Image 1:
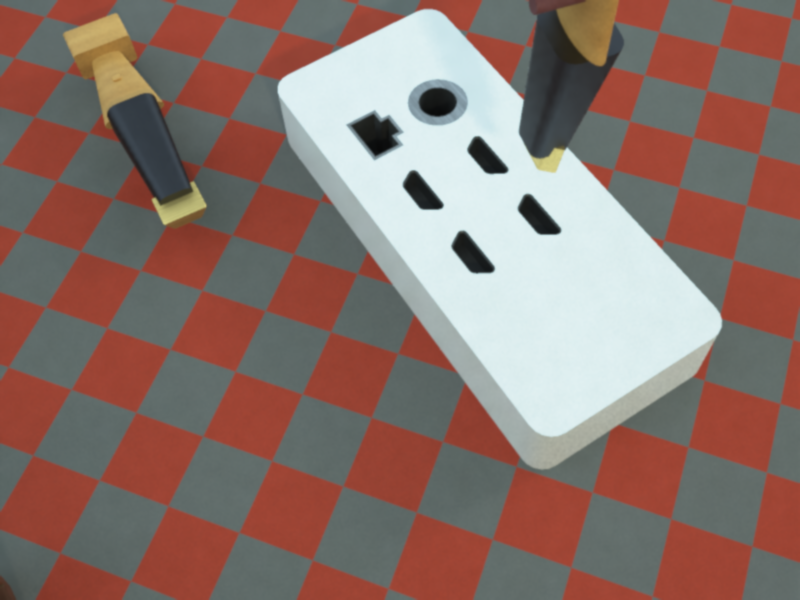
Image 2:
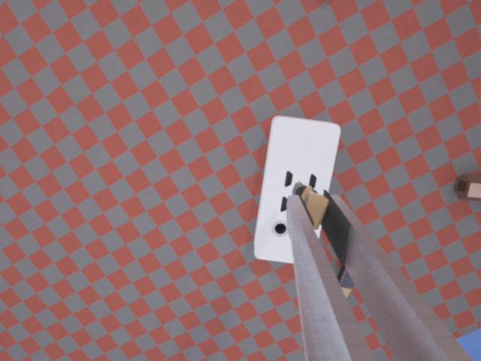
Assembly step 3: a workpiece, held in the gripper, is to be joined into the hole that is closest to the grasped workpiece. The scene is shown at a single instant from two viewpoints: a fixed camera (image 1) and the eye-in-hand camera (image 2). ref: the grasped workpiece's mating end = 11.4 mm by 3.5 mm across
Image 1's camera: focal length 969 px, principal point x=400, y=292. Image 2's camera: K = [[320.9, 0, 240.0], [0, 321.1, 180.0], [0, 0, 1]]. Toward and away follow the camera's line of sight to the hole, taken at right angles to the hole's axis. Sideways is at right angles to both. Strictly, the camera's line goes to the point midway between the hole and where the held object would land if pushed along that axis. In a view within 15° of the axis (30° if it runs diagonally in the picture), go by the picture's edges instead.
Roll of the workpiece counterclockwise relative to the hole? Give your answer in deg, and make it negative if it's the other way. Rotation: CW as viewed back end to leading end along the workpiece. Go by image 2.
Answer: -11
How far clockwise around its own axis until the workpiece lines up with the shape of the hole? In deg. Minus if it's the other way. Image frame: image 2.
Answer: -11
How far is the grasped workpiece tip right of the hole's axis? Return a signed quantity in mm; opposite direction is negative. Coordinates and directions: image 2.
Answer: 3.2
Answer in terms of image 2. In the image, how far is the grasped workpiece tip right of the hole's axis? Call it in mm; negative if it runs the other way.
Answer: 3.2
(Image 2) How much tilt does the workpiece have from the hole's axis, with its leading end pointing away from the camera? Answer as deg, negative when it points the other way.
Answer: 7
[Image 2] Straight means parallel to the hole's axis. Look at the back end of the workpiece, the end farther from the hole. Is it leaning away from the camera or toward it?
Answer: Toward it
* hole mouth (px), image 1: x=536, y=216
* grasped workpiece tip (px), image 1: x=537, y=154
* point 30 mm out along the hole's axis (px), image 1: x=549, y=135
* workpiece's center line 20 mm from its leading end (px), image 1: x=557, y=94
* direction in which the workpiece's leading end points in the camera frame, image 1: [-0.07, 0.44, 0.89]
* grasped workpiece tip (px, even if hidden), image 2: x=298, y=188
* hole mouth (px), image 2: x=288, y=179
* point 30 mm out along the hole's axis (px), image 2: x=293, y=189
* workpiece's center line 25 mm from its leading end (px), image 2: x=302, y=194
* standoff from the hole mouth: 26.8 mm
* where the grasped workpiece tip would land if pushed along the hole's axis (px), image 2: x=293, y=178
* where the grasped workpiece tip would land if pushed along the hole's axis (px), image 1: x=526, y=225
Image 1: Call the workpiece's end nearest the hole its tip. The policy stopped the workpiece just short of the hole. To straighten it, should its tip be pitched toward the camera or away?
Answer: Its tip should be pitched toward the camera.
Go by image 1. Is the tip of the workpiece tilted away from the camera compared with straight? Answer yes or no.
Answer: yes
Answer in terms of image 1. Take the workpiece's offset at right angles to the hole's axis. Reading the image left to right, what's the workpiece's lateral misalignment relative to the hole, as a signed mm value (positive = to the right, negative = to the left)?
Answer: -2.0 mm
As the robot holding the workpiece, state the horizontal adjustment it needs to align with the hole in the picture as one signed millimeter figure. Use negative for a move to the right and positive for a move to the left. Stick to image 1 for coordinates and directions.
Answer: -2.0 mm
